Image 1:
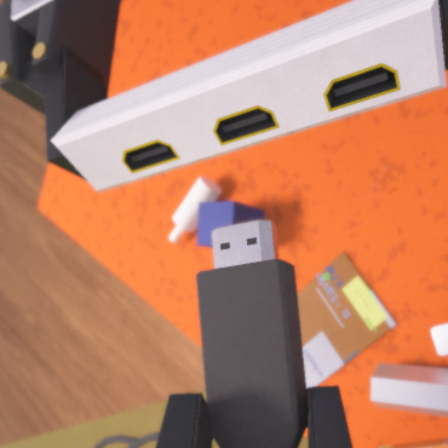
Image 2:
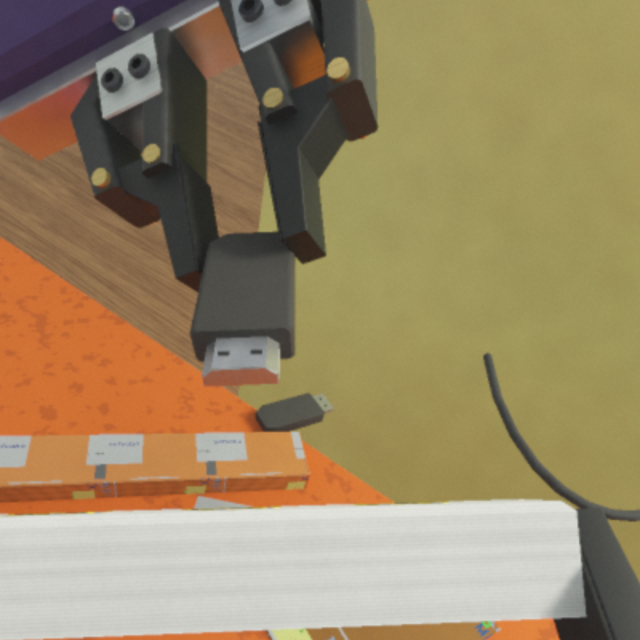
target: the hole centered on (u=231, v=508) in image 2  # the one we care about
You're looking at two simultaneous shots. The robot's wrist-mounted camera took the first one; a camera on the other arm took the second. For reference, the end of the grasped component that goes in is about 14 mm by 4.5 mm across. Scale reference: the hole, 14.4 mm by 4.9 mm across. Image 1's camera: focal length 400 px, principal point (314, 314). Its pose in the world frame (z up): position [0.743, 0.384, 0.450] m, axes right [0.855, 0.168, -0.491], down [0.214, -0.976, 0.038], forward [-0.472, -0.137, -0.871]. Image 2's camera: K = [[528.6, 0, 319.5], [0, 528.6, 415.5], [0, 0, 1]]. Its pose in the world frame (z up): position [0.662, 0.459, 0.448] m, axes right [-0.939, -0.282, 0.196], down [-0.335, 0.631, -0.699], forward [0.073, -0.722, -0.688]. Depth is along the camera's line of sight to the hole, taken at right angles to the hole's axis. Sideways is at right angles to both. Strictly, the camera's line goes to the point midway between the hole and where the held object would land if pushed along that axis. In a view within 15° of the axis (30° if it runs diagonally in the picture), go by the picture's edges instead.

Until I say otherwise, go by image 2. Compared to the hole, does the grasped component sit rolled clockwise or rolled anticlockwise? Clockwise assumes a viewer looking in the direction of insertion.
clockwise
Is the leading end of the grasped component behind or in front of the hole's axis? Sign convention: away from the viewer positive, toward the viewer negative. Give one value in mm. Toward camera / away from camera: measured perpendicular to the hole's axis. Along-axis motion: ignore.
9.8
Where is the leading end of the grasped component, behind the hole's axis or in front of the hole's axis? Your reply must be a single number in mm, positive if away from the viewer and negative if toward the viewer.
9.8
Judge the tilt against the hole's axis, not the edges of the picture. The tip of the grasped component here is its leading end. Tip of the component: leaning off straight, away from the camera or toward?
Toward
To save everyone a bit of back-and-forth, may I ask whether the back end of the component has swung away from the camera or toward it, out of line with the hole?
Away
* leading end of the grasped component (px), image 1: (241, 226)
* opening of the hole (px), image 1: (243, 124)
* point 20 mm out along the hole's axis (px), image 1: (223, 176)
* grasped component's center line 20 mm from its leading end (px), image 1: (249, 319)
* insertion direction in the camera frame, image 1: [0.10, -0.80, 0.59]
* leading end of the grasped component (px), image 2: (240, 377)
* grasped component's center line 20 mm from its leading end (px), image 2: (246, 312)
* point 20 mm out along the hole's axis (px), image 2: (231, 385)
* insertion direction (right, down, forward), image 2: [0.03, 0.99, -0.14]
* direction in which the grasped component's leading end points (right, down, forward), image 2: [0.03, 0.73, -0.68]
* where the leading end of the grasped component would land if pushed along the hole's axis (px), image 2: (241, 506)
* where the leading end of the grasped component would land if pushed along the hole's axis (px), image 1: (260, 162)
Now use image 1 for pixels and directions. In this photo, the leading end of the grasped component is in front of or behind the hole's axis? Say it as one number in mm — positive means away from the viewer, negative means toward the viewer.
7.5
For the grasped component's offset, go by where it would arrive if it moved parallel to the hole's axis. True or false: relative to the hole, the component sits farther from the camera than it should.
True
